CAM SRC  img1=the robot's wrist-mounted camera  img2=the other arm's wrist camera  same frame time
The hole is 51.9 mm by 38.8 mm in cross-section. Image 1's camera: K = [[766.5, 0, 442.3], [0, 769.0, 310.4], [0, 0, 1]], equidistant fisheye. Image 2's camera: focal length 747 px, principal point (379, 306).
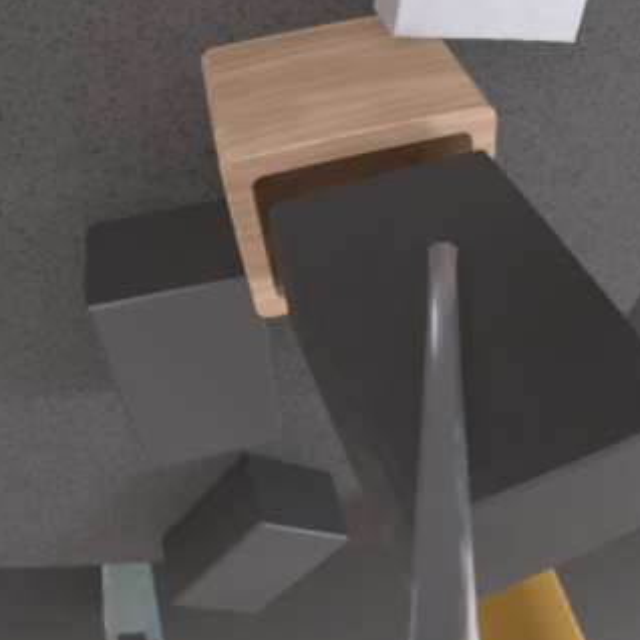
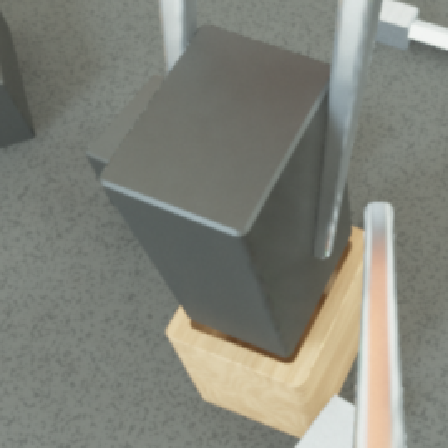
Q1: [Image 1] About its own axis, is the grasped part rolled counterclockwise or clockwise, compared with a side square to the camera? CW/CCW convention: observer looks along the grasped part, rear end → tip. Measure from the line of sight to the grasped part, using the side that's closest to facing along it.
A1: Clockwise
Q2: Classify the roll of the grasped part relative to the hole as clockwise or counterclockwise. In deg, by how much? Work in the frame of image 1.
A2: Clockwise, 1°
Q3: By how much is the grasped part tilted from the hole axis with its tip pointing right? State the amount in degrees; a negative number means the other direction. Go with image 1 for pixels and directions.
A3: -5
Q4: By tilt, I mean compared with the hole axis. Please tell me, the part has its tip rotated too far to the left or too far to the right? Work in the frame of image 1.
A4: Too far to the left.
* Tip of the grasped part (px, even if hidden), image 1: (384, 238)
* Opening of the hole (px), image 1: (369, 218)
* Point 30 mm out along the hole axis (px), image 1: (406, 305)
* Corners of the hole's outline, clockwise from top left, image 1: (249, 179), (472, 130), (470, 252), (277, 300)
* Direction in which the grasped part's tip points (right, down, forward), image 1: [-0.41, -0.66, 0.63]
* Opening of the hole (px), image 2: (273, 282)
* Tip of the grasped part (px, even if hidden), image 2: (271, 272)
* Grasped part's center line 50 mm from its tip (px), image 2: (244, 191)
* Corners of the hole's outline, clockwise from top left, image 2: (256, 208), (355, 241), (292, 367), (186, 326)
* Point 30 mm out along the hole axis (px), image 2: (261, 233)
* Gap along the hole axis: 9.2 mm
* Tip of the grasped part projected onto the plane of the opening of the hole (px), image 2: (275, 286)
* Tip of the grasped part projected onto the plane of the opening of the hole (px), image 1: (373, 213)
